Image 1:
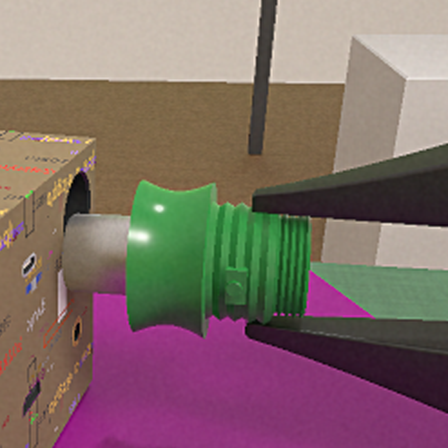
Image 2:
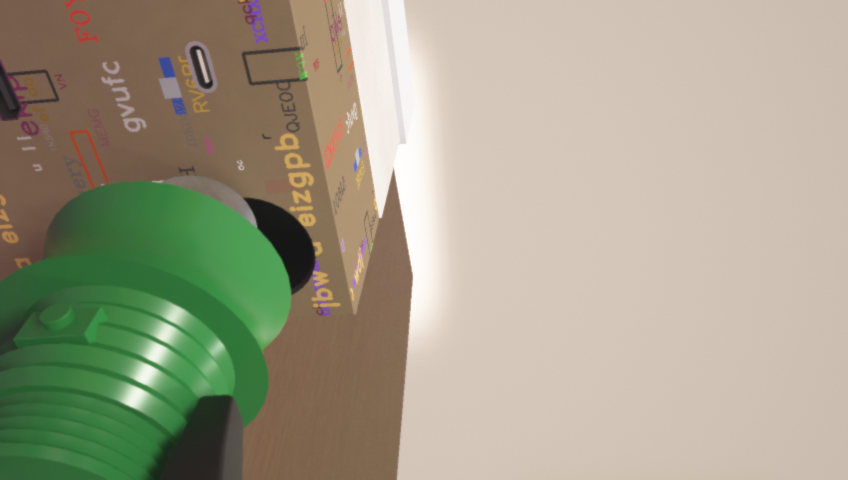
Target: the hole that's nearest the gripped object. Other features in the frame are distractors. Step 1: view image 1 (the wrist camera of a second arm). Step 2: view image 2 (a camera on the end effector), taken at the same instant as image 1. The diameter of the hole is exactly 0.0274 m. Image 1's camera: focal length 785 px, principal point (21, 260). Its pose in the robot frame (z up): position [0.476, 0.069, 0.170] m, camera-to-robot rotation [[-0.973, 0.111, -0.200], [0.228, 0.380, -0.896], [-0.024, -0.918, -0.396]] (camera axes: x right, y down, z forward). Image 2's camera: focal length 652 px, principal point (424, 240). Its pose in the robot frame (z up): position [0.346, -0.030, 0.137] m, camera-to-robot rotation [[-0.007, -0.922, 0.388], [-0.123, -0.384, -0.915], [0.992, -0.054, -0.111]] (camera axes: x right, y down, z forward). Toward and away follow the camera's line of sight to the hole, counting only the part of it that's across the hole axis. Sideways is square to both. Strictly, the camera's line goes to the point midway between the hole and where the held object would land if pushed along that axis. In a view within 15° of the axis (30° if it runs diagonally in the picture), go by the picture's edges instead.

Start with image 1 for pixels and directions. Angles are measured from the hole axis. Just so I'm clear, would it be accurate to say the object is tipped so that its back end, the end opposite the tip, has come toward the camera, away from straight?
No

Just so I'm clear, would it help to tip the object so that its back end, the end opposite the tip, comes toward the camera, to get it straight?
Yes
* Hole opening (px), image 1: (77, 214)
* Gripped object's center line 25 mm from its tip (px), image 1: (147, 256)
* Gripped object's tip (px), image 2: (202, 221)
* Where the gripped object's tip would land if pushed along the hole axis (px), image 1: (68, 251)
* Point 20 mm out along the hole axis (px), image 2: (227, 303)

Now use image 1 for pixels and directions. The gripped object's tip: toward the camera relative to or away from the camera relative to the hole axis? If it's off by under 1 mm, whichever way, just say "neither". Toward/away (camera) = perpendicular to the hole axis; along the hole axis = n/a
Toward

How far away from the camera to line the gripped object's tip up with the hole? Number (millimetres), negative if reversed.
5.4
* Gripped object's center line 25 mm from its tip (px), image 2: (166, 292)
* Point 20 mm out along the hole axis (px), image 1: (135, 221)
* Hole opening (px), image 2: (254, 251)

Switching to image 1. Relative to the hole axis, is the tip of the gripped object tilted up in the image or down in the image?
Down
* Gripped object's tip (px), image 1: (71, 252)
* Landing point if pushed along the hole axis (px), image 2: (204, 218)

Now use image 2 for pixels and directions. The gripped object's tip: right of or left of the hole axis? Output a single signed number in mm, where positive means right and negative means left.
-13.7

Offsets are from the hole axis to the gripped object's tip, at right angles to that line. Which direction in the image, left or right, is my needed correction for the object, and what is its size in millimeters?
Right, 13.7 mm
